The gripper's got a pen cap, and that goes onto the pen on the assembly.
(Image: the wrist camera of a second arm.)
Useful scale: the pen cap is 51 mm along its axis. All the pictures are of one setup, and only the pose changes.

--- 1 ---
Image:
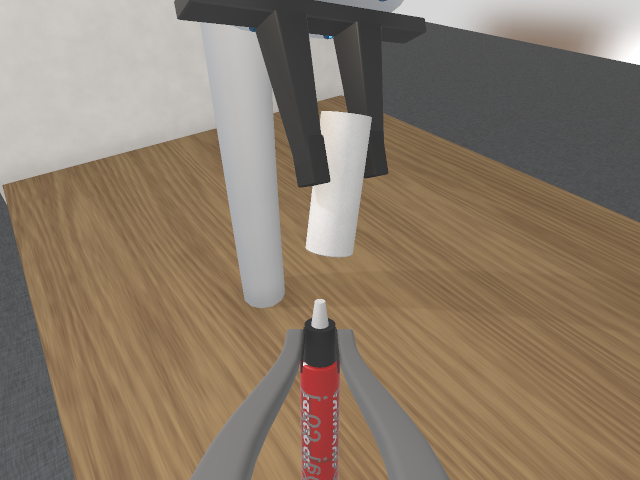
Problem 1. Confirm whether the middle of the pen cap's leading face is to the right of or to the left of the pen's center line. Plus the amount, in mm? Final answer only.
right, 3.6 mm
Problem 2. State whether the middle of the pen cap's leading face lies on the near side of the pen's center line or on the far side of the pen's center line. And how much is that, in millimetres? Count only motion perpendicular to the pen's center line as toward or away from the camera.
near side, 5.3 mm
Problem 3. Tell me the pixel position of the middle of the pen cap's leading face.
[329, 250]

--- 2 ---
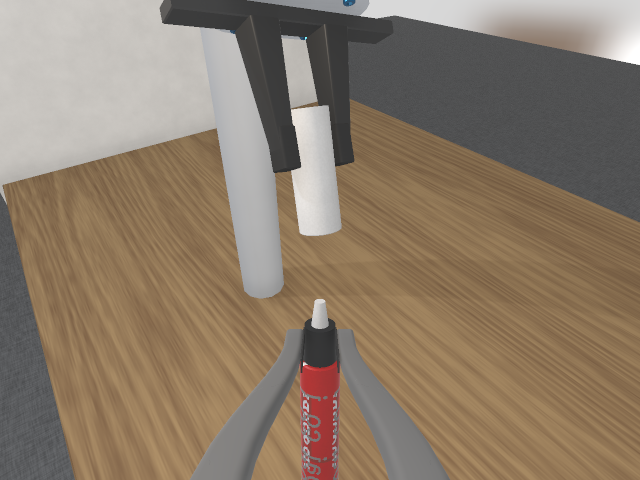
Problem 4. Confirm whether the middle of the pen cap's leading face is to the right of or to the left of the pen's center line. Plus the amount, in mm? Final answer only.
right, 0.3 mm
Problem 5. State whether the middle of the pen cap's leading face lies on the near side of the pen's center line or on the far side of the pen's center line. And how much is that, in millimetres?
far side, 16.7 mm
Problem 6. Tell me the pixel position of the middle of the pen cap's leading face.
[320, 230]
